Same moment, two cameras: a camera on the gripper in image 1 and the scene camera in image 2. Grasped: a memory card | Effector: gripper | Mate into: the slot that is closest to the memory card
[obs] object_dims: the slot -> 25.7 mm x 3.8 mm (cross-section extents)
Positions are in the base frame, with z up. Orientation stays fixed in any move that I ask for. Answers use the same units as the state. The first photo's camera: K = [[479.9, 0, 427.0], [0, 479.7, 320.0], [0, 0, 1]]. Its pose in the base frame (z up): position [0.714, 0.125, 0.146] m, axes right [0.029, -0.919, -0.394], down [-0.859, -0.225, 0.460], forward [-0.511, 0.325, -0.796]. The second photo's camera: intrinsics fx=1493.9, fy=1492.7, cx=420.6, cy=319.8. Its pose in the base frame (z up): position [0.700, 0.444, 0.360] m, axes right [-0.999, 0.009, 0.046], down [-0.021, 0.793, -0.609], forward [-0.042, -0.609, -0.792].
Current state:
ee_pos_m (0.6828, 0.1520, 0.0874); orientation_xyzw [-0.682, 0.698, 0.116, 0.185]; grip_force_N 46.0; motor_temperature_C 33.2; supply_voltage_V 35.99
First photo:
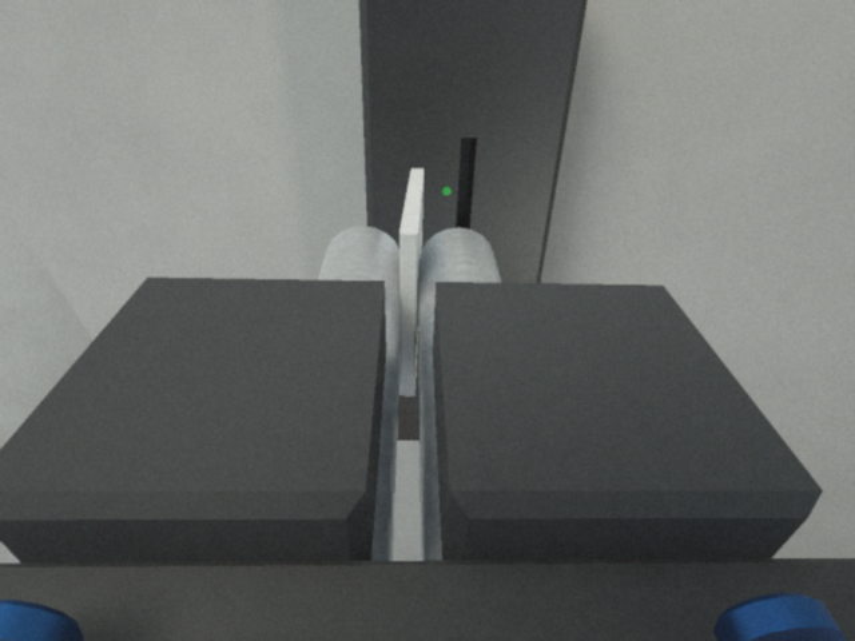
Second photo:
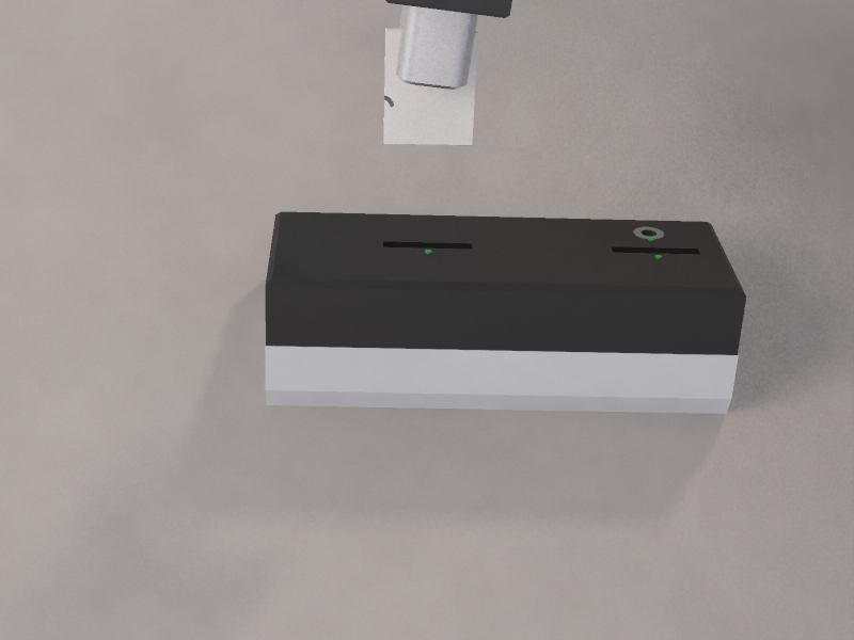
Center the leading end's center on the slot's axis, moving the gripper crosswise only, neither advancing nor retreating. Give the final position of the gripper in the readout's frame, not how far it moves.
(0.6810, 0.1406, 0.0821)
